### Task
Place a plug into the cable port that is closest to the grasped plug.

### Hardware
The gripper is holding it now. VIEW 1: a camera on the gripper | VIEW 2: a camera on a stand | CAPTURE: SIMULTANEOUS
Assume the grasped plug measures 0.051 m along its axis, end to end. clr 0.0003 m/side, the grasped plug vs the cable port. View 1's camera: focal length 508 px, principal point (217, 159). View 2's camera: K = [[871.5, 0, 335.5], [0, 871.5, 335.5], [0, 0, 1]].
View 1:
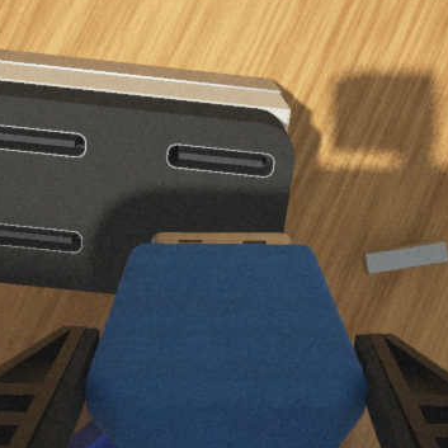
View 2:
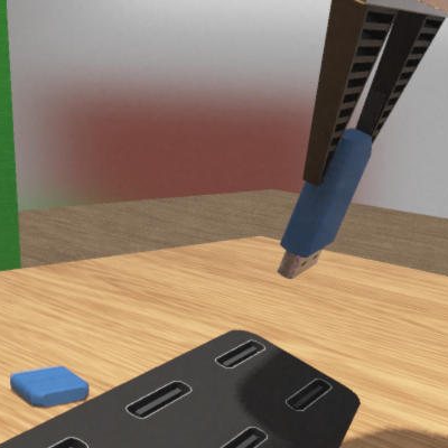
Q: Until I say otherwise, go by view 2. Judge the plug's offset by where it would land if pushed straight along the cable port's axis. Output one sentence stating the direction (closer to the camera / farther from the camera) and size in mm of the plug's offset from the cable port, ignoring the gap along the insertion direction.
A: The plug is 1 mm closer to the camera.
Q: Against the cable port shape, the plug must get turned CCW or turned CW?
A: CW
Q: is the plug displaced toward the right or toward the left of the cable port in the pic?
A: toward the right
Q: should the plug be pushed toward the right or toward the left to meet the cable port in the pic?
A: toward the left
